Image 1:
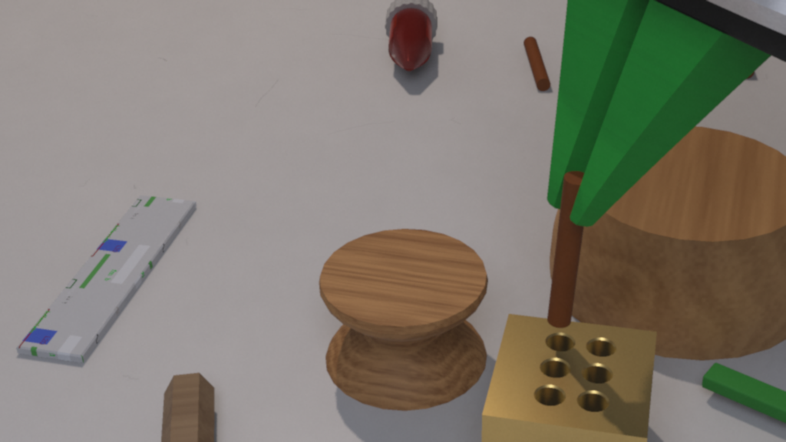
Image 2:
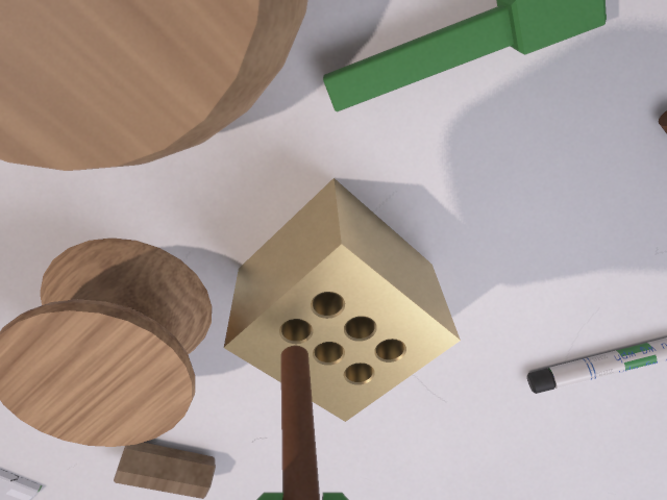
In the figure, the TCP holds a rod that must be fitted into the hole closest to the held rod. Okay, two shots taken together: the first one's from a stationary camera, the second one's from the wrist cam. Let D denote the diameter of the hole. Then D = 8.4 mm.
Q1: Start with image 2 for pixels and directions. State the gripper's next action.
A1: Tilt the rod's tail end 3° left, pivoting on its tip. Move the rod 1 mm toward the camera. Then guide it straight in.
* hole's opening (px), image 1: (560, 342)
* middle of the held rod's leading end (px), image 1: (559, 320)
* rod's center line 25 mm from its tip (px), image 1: (567, 255)
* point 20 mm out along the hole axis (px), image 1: (563, 291)
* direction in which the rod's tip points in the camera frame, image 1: [-0.01, 0.82, 0.57]
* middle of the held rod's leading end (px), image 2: (294, 356)
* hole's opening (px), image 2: (296, 331)
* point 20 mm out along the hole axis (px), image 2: (295, 386)
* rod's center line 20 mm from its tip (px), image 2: (297, 415)
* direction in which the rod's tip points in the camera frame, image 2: [-0.11, -0.51, 0.85]
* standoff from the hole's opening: 9 mm
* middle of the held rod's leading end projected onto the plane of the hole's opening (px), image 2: (295, 333)
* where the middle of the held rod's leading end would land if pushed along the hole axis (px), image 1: (557, 342)

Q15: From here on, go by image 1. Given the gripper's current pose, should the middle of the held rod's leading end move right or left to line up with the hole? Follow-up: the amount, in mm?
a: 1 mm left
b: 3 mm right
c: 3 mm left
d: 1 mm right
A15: d
